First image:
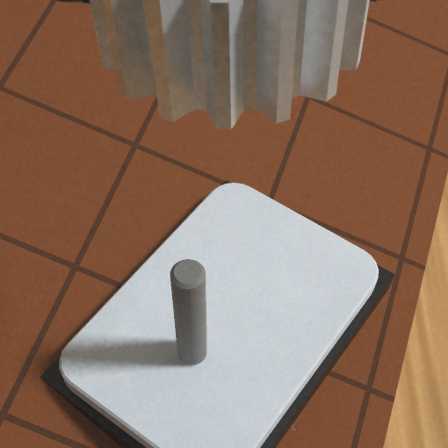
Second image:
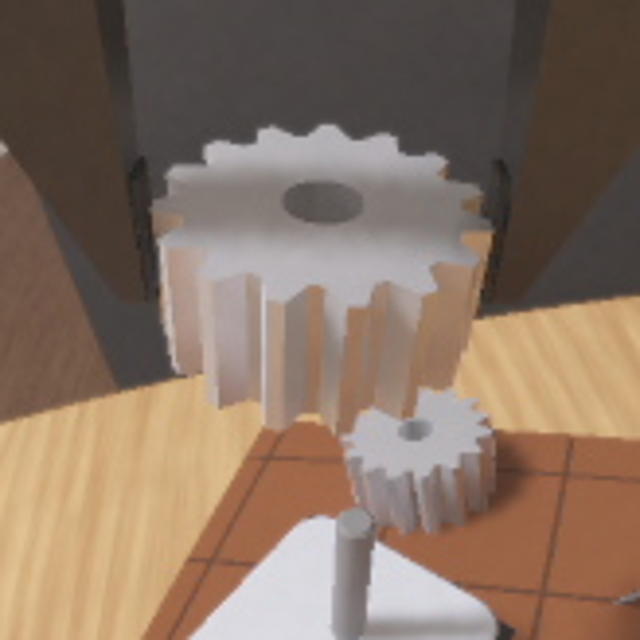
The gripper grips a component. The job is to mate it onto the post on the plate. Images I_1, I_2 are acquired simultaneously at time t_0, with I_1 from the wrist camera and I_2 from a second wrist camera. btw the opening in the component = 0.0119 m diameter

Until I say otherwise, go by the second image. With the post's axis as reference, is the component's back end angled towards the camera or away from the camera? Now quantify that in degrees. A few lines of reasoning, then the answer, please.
If it were straight, the component would be seen about 52° from end-on
It's seen about 49° from end-on
Its back end leans 52 - 49 = 3° towards the camera, so its leading end points away from the camera
So: 3° towards

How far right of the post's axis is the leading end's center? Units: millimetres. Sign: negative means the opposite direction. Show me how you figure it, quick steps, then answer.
Leading end at (316, 324), post at (356, 520)
Gap along the axis ≈ 62.9 mm
Pushed straight on, it lands at (313, 559)
Its miss has a component of 41.1 px left
Scale that way ≈ 4.59 px/mm
Offset = 41.1 / 4.59 = 9.0 mm
So: -9.0

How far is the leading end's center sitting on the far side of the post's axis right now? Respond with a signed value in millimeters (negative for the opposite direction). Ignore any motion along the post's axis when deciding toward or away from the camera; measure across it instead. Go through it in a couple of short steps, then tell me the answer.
The second image: leading end at (316, 324), post at (356, 520)
The first image: leading end at (230, 38), post at (187, 271)
Let g be the gap along the axis, d the offset away from the second image's camera, and s the offset to the right in the second image
s ≈ -8.9 mm
In the second image it looks 31.0 mm out along the axis: 0.64 g + 0.77 d + 0.03 s = 31.0
In the first image it looks 42.9 mm out along the axis: 0.55 g - 0.83 d + 0.11 s = 42.9
Solving: g = 62.6 mm, d = -11.4 mm
So: -11.4

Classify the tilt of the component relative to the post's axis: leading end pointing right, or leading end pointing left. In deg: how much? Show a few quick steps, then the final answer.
Leading end at (316, 324)
20 mm back along its center line: (322, 222)
If it were straight, that would be at (317, 219)
The difference has a component of 5.1 px right
At about 6.92 px/mm, that's 5.1 / 6.92 = 0.7 mm
Its back end leans asin(0.7 / 20) = 2° that way, so its leading end points left
So: 2° left
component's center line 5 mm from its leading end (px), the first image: (229, 15)
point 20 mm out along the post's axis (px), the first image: (185, 224)
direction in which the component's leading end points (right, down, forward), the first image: [0.05, 0.58, 0.81]
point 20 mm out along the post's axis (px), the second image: (360, 458)
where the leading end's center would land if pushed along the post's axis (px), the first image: (225, 236)

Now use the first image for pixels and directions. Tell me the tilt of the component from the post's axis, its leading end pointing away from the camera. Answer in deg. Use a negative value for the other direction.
-3

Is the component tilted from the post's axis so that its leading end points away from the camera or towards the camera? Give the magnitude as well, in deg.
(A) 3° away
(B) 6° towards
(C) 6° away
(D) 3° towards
D

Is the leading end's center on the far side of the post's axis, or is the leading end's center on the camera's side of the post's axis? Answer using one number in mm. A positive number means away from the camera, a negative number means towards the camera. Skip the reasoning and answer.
10.7

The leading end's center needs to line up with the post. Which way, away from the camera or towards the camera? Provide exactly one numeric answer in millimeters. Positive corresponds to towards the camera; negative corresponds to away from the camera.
10.7
